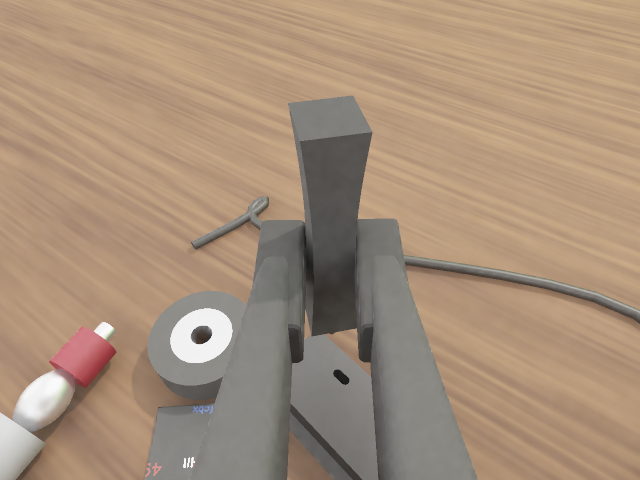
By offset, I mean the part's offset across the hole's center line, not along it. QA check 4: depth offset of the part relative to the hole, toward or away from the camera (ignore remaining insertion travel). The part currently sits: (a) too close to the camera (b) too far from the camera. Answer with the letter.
b
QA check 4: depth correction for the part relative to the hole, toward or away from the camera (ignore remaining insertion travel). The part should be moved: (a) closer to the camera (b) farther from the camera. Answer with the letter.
a
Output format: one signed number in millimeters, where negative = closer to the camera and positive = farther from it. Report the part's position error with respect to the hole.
2
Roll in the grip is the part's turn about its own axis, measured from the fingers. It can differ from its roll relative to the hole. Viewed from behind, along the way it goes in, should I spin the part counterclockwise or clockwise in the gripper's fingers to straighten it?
clockwise
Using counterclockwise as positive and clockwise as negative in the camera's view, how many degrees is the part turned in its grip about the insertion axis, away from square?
+12°
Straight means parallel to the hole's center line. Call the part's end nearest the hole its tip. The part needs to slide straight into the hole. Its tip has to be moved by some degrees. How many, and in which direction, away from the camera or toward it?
5 degrees, away from the camera.
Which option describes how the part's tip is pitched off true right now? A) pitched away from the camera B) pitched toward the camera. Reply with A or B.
B
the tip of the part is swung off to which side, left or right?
left
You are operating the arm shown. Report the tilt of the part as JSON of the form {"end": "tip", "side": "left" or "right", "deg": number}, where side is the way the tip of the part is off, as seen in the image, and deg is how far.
{"end": "tip", "side": "left", "deg": 2}
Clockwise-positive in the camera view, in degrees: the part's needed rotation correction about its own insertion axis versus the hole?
-32°
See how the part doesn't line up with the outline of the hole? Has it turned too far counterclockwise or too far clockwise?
clockwise
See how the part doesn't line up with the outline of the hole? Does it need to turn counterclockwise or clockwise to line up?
counterclockwise
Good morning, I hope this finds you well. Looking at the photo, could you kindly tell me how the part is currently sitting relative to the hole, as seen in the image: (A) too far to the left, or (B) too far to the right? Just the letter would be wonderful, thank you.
A
